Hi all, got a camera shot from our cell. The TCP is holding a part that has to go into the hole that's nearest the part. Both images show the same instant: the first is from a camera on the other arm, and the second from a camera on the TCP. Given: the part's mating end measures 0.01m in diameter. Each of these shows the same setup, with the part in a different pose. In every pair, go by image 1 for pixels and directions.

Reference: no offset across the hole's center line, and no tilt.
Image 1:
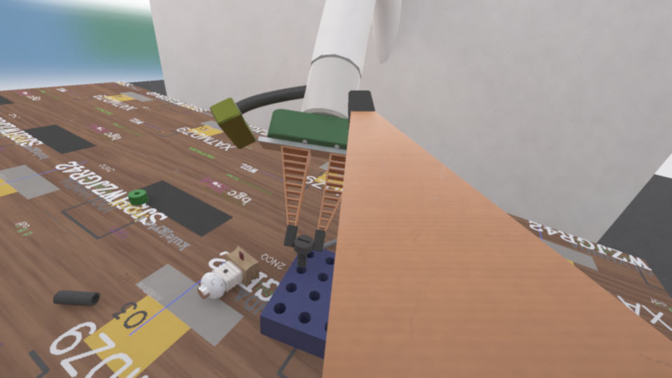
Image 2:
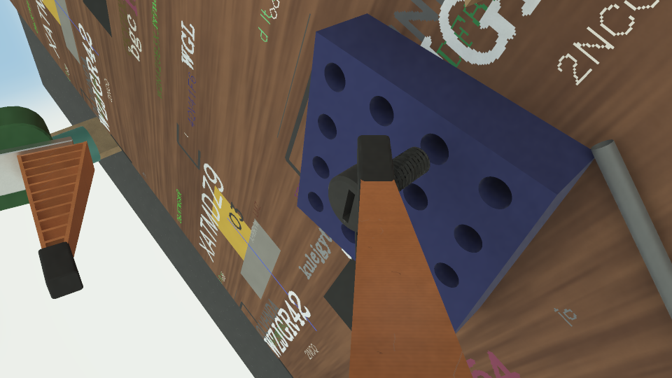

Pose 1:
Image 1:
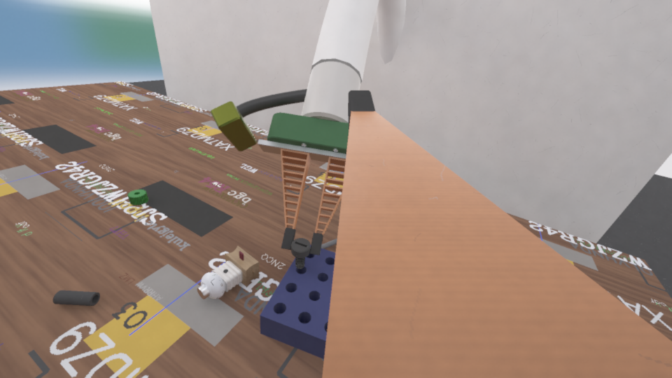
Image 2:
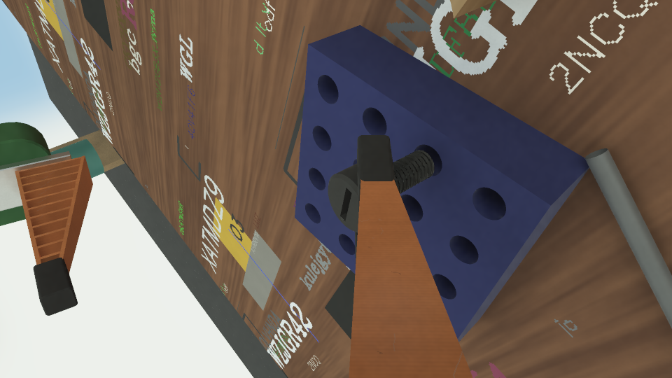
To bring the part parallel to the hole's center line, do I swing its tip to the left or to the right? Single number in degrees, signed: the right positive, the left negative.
-1
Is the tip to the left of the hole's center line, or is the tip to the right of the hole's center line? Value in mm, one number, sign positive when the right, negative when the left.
-1.7
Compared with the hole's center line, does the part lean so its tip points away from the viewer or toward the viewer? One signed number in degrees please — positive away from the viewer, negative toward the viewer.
6
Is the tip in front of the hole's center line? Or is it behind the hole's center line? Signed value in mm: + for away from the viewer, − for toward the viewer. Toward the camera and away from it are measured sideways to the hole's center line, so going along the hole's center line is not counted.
2.0

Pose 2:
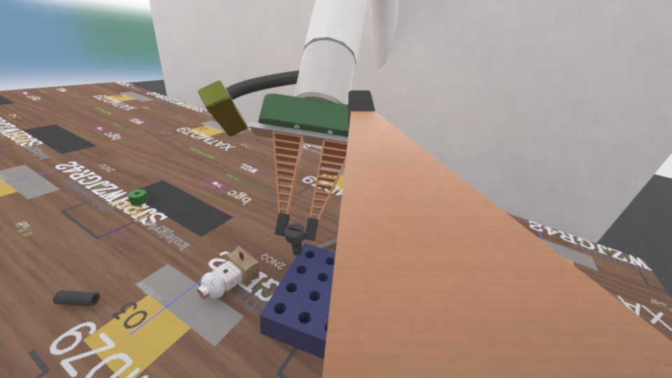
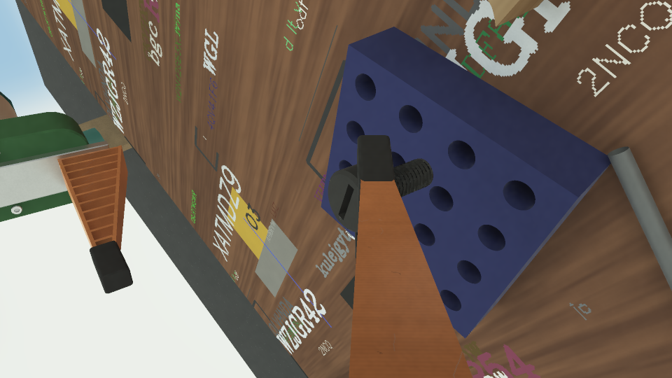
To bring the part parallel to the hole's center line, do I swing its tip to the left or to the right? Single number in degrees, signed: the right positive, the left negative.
-9
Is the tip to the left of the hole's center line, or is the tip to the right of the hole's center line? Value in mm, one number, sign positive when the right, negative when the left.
-5.0
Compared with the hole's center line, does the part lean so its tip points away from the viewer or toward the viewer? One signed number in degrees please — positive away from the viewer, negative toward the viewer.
5
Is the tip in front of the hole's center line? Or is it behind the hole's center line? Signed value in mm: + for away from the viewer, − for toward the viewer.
0.8
